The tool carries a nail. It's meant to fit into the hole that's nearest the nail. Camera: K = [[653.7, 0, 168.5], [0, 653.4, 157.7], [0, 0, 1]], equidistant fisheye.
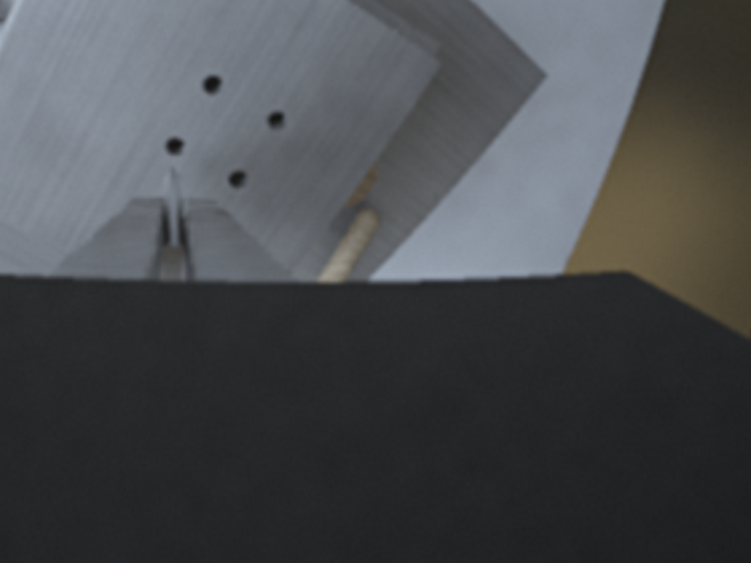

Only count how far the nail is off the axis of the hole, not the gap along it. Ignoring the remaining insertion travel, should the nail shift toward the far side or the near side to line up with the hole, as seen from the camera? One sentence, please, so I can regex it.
It should shift toward the near side.

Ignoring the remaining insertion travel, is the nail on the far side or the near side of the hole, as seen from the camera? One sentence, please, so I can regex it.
It is on the far side.

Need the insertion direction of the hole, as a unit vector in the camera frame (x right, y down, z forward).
[0.02, -0.40, 0.92]

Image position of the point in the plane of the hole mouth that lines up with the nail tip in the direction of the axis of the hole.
(173, 156)

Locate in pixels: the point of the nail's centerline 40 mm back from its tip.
(173, 251)

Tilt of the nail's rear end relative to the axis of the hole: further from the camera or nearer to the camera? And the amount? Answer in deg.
further, 1 degree

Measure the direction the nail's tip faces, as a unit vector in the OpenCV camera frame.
[0.00, -0.42, 0.91]

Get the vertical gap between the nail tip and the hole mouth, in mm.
8 mm

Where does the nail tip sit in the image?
(173, 168)

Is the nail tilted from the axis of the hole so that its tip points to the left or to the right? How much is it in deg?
left, 1 degree

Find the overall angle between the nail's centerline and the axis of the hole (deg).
2 degrees
